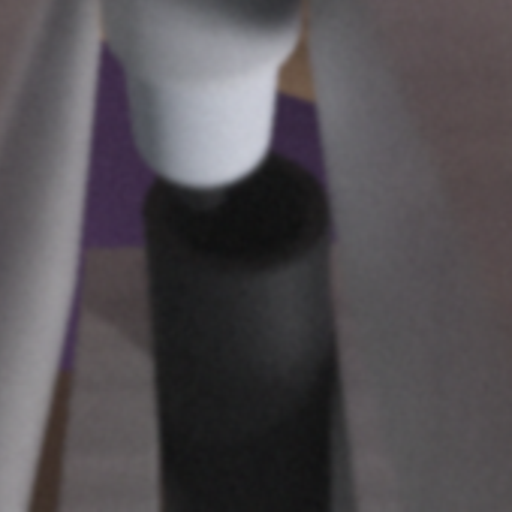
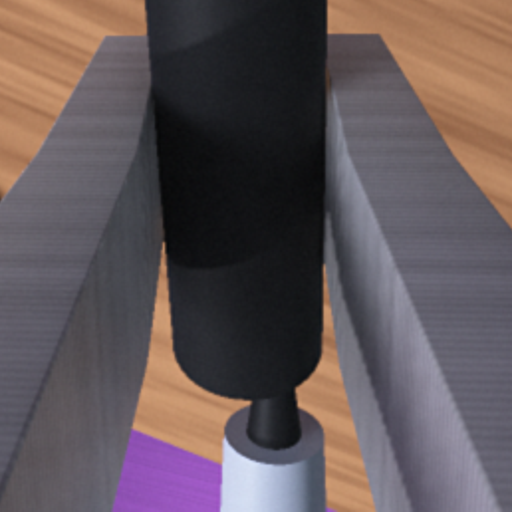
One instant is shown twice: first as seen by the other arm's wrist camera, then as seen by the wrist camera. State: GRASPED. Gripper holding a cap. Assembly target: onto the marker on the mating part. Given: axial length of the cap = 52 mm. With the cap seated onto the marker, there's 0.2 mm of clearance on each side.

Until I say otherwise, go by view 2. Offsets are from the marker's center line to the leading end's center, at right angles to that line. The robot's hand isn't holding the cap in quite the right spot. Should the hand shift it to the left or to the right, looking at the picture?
It should shift it to the right.
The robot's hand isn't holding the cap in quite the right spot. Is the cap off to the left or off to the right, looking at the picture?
It's off to the left.
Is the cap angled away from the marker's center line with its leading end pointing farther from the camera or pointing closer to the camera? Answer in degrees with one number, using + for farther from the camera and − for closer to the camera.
13.9
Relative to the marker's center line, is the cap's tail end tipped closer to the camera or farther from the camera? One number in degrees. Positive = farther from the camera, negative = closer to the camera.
-13.9
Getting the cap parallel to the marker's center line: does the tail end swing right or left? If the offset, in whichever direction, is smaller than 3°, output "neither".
neither
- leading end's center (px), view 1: (236, 206)
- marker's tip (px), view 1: (201, 192)
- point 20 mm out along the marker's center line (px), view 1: (202, 323)
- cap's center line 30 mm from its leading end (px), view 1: (245, 462)
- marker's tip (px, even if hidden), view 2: (274, 359)
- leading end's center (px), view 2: (247, 343)
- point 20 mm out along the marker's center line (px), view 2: (275, 178)
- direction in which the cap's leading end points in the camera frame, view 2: [0.07, 0.87, 0.49]
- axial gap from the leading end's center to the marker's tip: 1.9 mm
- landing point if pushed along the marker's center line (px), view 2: (247, 359)
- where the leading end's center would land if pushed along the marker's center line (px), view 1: (236, 193)
